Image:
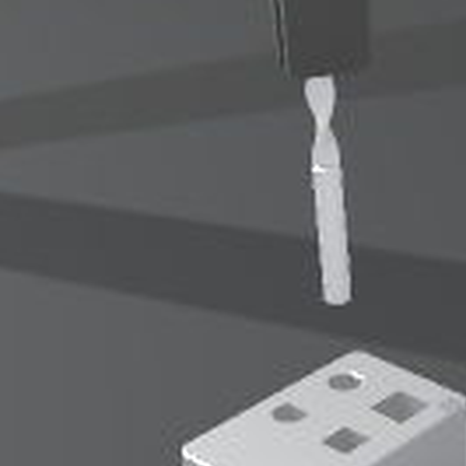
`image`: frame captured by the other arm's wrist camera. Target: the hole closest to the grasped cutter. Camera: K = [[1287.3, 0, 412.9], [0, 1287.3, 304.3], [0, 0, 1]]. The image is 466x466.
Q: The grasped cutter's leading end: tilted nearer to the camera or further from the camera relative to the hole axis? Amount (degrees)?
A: 0°
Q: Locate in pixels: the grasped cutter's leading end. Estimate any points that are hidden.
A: (338, 300)
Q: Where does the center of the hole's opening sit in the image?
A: (345, 381)
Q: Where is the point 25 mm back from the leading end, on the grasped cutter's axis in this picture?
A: (329, 203)
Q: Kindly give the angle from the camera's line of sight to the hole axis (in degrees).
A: 59
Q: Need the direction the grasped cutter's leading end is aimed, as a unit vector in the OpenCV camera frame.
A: [0.05, 0.88, 0.47]
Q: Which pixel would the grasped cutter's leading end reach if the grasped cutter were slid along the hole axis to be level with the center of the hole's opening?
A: (344, 381)
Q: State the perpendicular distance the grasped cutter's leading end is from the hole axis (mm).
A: 0.2
